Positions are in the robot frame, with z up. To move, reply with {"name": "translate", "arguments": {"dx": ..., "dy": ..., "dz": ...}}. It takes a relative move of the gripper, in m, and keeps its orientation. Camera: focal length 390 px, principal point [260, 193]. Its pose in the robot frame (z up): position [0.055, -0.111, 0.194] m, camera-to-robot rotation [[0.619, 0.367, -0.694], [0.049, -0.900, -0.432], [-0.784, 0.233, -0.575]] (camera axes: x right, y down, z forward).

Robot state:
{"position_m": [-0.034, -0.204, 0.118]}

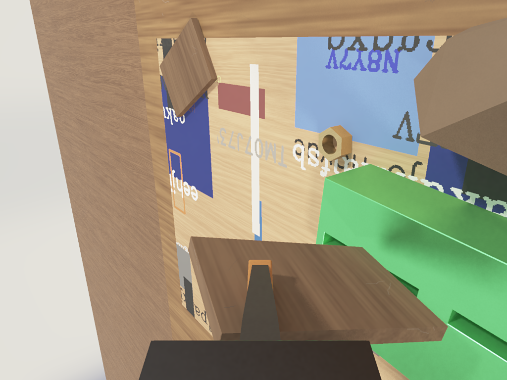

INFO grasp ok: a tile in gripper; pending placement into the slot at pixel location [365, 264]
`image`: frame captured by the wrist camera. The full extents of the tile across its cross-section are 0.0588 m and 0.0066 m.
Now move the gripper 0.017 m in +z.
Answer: {"name": "translate", "arguments": {"dx": 0.000, "dy": 0.000, "dz": 0.017}}

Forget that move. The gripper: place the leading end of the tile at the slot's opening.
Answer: {"name": "translate", "arguments": {"dx": -0.029, "dy": -0.013, "dz": -0.019}}
